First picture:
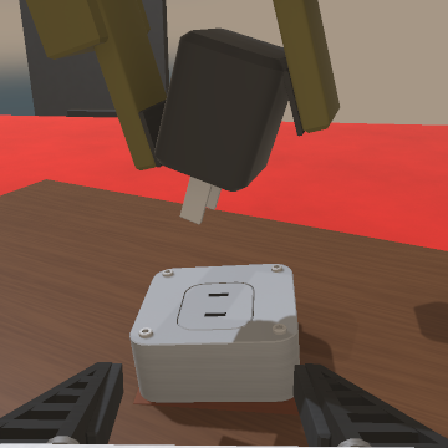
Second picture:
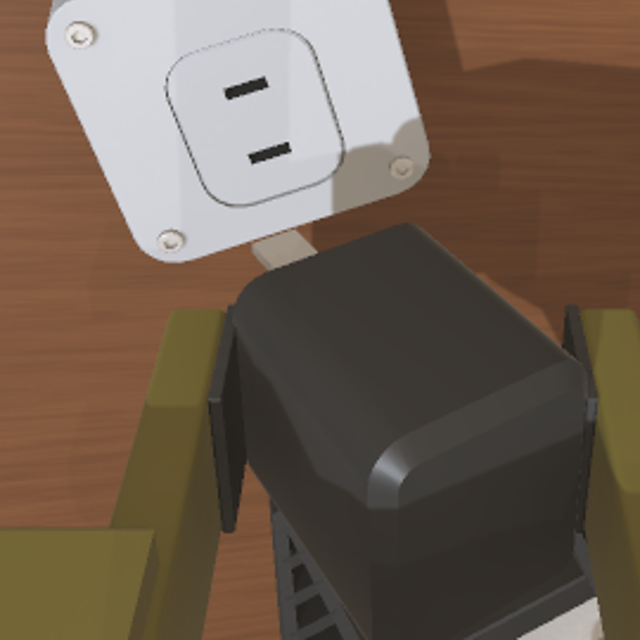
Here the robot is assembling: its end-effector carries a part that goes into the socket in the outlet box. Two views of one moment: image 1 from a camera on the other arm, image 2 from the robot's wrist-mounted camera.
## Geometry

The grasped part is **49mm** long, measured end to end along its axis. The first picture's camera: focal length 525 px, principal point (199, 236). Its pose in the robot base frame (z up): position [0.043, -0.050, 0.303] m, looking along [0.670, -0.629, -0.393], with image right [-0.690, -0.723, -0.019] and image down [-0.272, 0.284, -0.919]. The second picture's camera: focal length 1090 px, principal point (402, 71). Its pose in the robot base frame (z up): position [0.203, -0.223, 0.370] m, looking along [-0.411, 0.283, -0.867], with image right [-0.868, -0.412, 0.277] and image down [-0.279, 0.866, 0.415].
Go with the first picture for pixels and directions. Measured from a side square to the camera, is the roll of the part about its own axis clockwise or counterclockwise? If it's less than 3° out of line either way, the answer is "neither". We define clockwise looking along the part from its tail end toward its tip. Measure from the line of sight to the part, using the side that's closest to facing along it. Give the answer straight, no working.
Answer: clockwise
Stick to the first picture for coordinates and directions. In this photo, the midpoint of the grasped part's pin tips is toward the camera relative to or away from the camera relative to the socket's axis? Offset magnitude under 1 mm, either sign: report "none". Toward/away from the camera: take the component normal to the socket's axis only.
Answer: toward
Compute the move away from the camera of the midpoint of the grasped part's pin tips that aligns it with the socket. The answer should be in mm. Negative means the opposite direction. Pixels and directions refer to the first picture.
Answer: 4.8
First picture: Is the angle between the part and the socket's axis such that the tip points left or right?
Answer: left
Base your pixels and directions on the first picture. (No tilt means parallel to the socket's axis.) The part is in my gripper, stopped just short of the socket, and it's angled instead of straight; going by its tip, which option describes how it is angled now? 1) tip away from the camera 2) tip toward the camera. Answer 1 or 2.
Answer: 1
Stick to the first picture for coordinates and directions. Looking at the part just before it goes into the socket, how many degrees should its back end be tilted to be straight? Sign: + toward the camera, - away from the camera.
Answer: -7°
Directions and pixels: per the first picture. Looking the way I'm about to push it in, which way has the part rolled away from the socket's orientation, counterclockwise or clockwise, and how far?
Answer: Clockwise, 14°.
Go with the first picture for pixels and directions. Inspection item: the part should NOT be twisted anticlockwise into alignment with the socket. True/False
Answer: False
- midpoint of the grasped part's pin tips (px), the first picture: (198, 213)
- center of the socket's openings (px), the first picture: (216, 304)
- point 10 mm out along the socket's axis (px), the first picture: (213, 277)
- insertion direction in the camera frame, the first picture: [0.11, 0.92, 0.38]
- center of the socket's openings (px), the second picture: (258, 121)
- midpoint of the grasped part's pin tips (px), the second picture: (275, 278)
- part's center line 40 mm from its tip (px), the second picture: (440, 465)
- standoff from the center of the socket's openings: 34.2 mm
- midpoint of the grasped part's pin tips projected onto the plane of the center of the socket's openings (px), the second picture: (256, 150)
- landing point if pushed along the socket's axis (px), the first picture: (209, 312)
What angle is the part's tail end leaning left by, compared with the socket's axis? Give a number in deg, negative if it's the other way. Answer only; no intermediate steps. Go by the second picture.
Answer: -21
